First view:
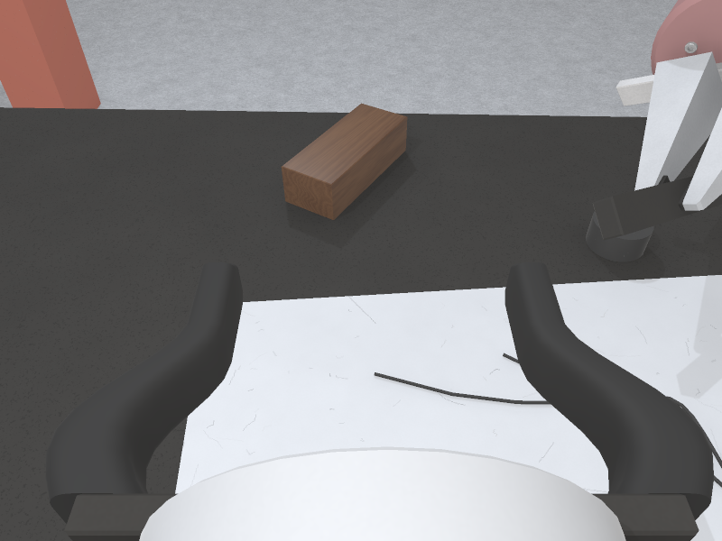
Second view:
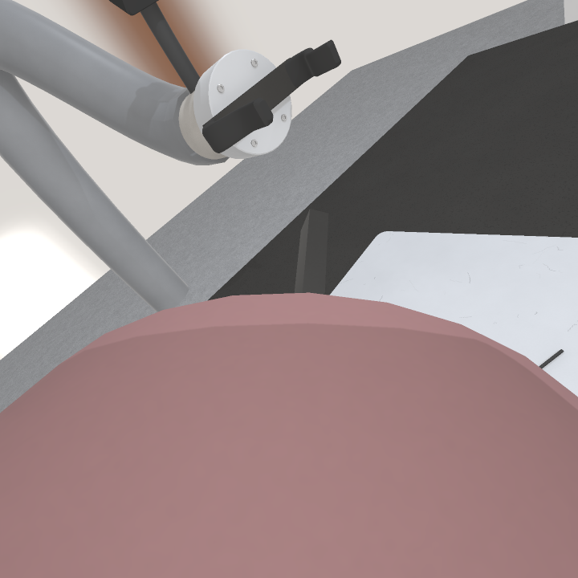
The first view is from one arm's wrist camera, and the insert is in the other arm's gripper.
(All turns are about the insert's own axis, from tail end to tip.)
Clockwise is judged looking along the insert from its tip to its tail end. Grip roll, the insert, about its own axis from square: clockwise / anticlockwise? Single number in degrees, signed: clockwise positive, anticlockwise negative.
-15
